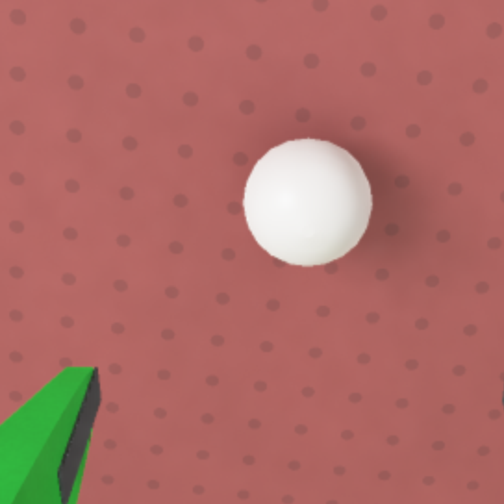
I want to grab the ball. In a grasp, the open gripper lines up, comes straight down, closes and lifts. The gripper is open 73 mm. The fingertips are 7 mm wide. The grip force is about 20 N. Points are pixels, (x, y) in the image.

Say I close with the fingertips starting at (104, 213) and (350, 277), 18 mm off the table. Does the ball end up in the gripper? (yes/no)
no
